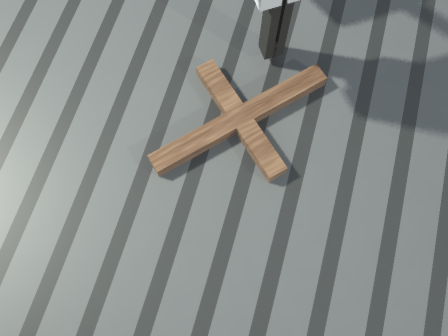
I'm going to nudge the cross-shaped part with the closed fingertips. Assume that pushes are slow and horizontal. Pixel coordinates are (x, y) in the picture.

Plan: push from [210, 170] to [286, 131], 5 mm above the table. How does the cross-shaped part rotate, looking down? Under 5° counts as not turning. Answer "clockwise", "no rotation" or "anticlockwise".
anticlockwise

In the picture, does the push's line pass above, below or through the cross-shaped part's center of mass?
Below it

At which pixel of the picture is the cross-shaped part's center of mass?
[239, 118]

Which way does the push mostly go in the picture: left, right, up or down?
right
